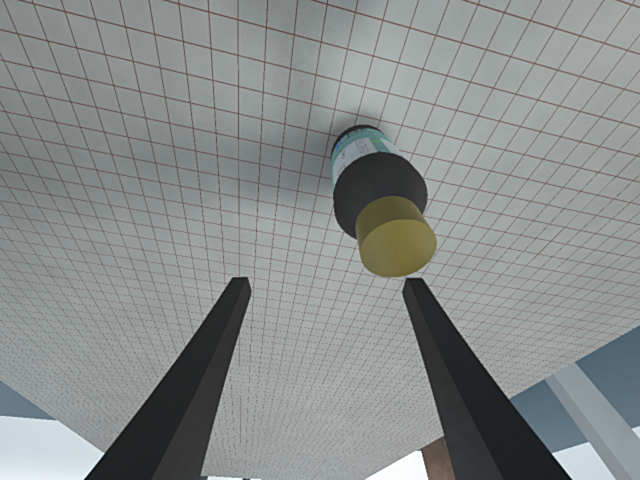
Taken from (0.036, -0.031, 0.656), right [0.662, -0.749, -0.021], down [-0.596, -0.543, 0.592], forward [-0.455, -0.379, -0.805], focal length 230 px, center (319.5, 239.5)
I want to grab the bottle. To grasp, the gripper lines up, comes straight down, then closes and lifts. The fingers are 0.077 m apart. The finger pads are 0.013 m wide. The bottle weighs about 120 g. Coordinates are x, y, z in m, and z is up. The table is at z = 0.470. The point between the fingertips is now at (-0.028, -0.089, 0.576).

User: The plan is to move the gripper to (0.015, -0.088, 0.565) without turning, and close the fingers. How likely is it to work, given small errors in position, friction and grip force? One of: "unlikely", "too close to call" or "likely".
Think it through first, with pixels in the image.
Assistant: Open fingertips: (303, 216) and (475, 215)
Their height above the table: 0.095 m
Way in: clear.
The fingers overlap it by 0.023 m from their tips.
Width at the pads: 0.031 m
Once gripped, the pads press on it about 30° from head-on.
Weight: about 120 g
Center of mass: (370, 181), 0.002 m horizontally from the middle of where it's gripped
The pads can hold that.
Answer: likely
